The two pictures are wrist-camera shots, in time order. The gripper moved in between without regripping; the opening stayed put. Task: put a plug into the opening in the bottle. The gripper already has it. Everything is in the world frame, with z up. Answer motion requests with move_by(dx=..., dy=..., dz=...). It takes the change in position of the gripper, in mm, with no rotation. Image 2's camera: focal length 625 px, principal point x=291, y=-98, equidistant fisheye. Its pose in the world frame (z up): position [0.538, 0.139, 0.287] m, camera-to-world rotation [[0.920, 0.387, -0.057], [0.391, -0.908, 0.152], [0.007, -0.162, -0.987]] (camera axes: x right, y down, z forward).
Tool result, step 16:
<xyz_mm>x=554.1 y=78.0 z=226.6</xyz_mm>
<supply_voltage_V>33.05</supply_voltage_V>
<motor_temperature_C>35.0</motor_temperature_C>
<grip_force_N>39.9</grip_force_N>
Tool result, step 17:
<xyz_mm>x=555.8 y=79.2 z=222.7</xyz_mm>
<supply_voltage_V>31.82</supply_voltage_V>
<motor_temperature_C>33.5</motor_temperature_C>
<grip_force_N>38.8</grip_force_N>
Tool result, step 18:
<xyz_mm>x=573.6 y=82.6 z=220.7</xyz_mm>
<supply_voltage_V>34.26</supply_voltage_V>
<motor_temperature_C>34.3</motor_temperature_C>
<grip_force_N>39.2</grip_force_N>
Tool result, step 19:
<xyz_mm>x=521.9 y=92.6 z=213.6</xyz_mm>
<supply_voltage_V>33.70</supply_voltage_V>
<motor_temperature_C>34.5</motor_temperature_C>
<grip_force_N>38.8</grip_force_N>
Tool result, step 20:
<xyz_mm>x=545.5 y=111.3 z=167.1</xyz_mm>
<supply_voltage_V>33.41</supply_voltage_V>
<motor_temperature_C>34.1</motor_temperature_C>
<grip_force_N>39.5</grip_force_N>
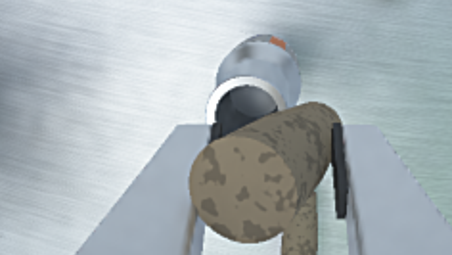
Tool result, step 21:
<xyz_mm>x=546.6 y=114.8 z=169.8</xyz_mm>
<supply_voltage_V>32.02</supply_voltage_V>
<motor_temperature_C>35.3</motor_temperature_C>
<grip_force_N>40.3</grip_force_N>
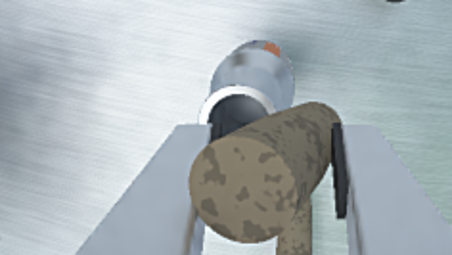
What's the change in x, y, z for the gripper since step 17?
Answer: x=-9.2 y=35.6 z=-52.9
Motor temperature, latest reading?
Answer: 35.3 C
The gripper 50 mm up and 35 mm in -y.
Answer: move_by(dx=0.0, dy=-35.0, dz=50.0)
